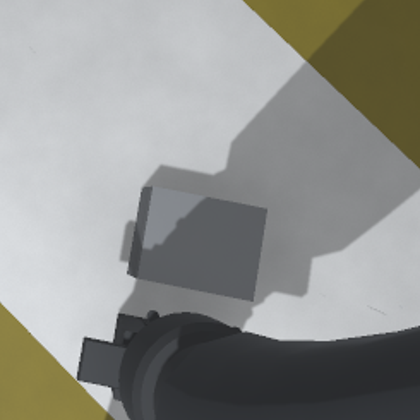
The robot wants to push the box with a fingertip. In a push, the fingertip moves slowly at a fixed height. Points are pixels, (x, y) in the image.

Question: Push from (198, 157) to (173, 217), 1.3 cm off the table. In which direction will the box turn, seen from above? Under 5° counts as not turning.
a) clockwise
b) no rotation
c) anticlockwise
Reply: c
